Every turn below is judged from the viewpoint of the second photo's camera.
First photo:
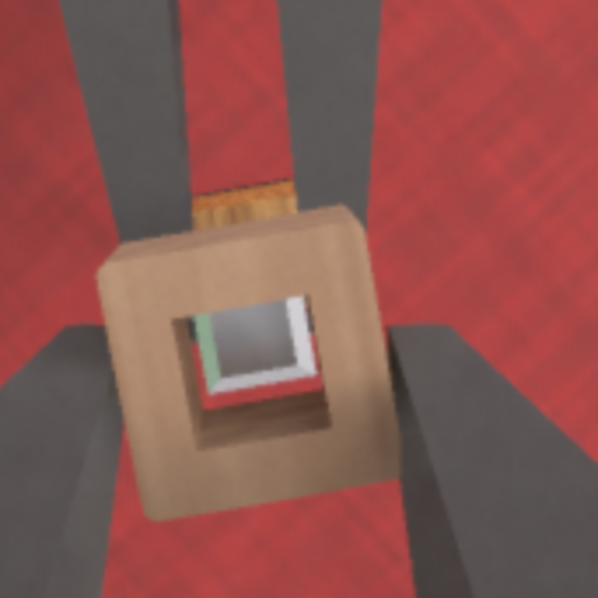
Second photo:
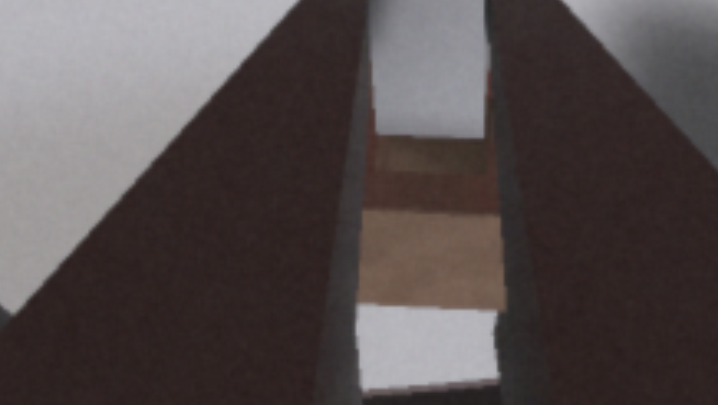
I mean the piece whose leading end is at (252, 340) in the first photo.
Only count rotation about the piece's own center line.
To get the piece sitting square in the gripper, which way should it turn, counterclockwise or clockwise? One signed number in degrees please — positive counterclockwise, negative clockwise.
10

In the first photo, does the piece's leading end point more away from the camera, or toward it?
away
